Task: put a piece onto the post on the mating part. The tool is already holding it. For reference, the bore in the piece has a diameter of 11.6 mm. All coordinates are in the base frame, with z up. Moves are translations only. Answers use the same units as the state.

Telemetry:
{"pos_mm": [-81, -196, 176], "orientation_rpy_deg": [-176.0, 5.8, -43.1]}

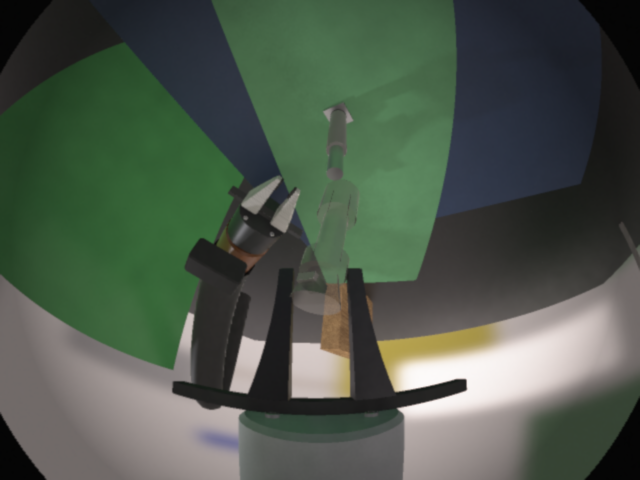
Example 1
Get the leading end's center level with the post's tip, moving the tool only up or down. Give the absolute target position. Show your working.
Now at [-81, -196, 176]
Move by [0, 0, -11]
x: -81 + 0 = -81
y: -196 + 0 = -196
z: 176 - 11 = 165
Answer: [-81, -196, 165]
